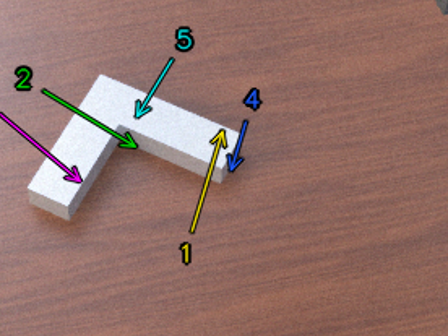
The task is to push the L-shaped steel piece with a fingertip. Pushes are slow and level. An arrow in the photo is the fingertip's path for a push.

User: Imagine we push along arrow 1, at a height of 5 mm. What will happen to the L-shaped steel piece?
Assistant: It slides, and turns counterclockwise by about 30° (seen from above).
